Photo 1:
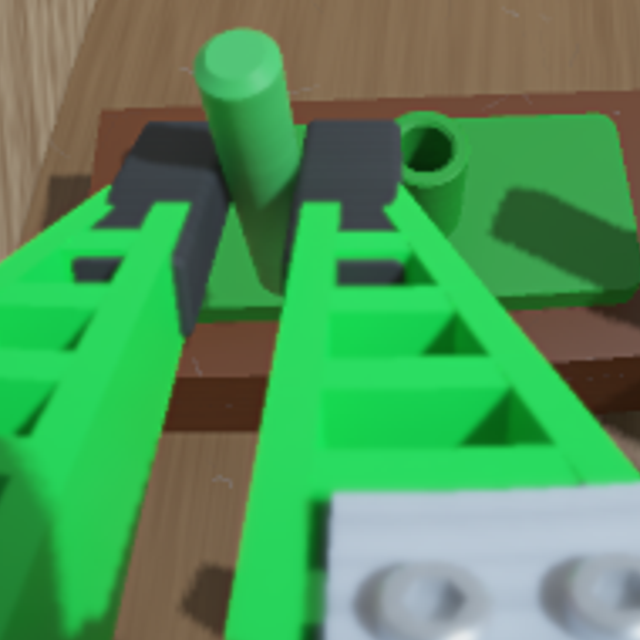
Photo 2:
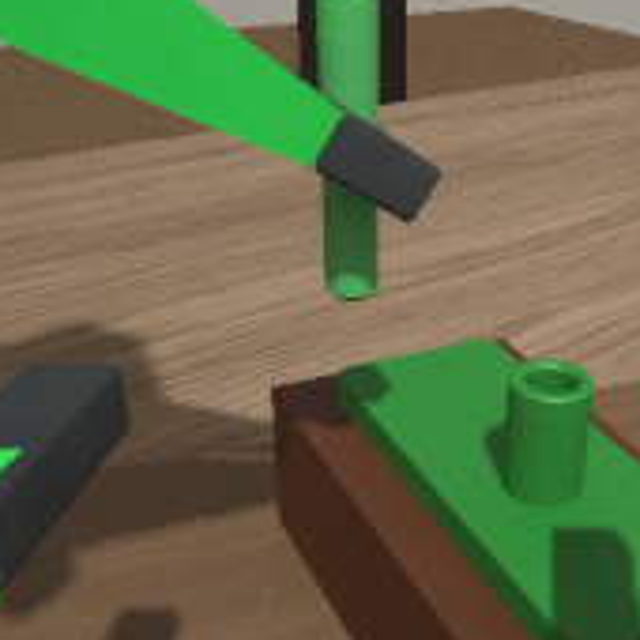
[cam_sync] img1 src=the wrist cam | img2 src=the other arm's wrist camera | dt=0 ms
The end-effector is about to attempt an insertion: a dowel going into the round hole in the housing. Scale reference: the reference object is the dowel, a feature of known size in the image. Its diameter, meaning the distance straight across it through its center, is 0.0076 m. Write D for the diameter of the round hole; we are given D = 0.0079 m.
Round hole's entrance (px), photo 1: (424, 146)
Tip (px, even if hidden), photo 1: (288, 271)
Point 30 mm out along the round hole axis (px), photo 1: (433, 7)
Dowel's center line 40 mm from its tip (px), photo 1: (238, 67)
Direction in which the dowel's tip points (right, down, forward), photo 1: [0.01, 0.55, 0.83]
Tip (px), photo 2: (352, 294)
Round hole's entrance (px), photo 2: (551, 378)
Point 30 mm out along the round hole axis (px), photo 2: (570, 180)
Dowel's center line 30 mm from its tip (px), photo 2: (348, 80)
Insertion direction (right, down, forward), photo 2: [-0.07, 0.87, 0.48]
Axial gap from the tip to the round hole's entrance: 10.0 mm
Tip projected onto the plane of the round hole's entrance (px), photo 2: (353, 355)
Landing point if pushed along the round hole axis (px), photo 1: (295, 304)
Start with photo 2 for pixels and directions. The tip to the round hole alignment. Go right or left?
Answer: Right
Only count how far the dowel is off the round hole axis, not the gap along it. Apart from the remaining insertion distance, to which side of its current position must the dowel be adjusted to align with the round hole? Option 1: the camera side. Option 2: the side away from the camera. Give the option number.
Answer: 1
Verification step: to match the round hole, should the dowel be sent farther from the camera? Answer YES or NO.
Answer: NO
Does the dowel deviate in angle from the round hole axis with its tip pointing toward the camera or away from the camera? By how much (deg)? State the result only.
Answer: Toward, 1°
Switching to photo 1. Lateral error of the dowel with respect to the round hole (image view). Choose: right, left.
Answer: Left
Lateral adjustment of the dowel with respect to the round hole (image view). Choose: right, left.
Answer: Right
